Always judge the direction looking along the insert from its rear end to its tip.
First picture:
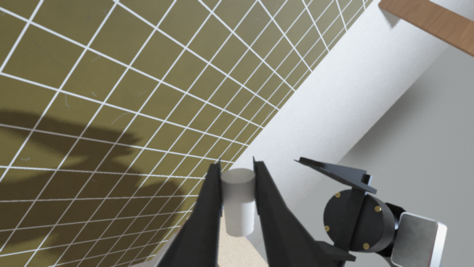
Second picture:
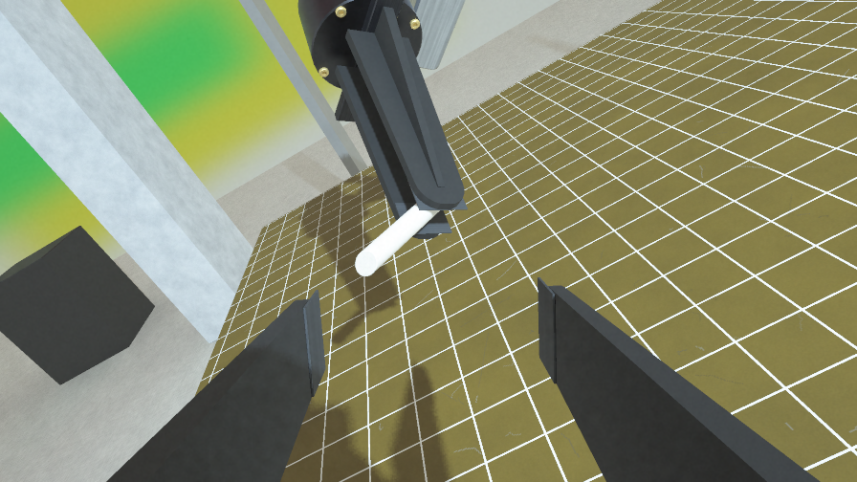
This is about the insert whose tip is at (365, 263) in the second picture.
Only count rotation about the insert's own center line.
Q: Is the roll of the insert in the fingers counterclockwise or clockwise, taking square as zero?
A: counterclockwise
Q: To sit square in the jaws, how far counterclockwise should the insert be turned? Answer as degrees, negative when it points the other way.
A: -5
